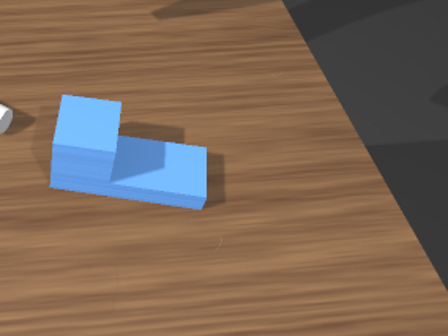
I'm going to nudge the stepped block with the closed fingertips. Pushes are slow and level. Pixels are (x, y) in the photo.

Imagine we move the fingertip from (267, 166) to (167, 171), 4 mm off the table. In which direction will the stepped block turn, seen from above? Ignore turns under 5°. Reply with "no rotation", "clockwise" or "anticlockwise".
no rotation
